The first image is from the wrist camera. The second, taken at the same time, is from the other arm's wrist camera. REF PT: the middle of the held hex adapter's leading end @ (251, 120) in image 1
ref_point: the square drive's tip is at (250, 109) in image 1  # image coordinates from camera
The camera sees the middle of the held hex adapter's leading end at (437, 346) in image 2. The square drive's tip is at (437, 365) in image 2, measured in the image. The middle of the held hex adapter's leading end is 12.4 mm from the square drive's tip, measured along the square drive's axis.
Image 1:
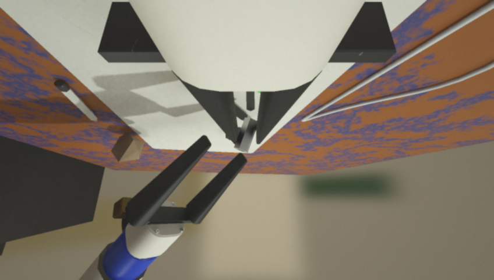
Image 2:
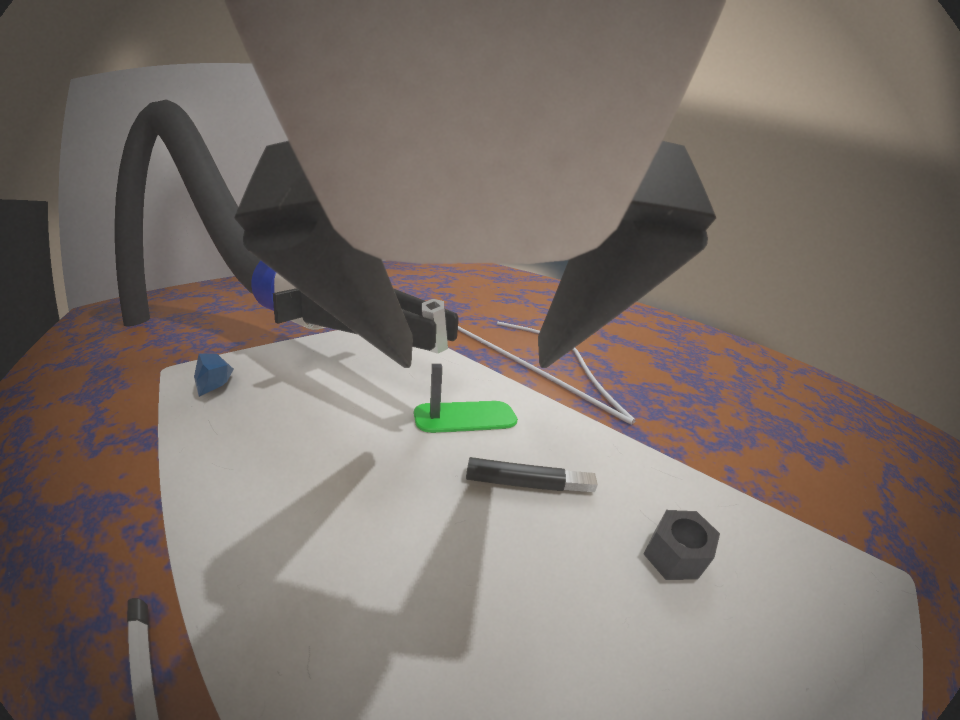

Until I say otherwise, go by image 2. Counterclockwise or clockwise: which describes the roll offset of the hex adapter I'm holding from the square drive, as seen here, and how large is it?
Counterclockwise, 23°.
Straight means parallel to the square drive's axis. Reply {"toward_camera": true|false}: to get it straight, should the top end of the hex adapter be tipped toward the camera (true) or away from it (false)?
{"toward_camera": false}
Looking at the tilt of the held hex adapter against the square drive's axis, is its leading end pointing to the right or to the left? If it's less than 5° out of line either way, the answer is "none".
right
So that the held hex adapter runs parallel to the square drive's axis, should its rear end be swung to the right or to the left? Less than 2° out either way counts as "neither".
right
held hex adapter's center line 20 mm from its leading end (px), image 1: (244, 139)
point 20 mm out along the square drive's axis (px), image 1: (250, 128)
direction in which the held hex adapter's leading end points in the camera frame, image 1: [0.34, -0.92, 0.18]
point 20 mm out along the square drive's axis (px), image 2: (438, 335)
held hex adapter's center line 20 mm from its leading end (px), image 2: (434, 320)
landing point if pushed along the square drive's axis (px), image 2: (436, 364)
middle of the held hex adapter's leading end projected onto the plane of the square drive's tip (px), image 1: (251, 108)
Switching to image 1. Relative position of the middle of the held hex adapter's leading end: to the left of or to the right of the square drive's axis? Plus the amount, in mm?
1.0 mm right
